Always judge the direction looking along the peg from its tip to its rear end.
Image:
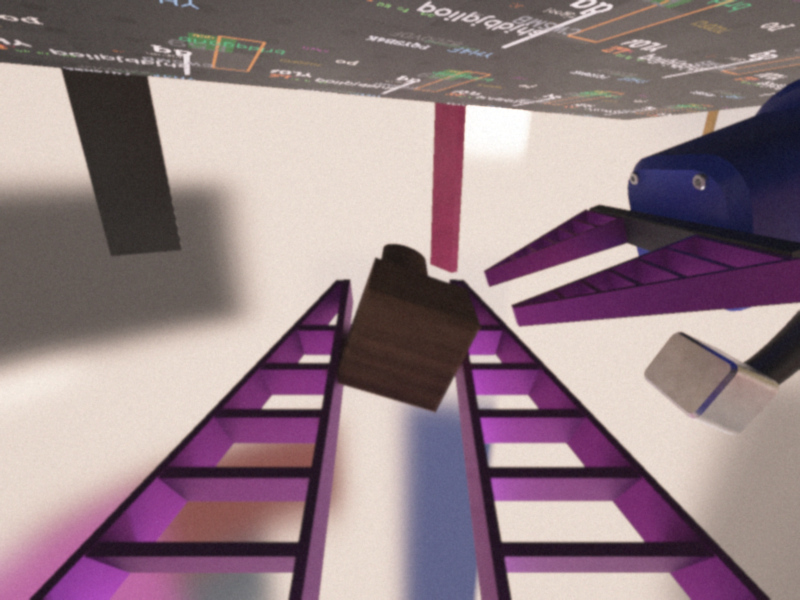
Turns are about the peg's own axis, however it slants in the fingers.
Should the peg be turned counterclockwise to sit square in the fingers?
No
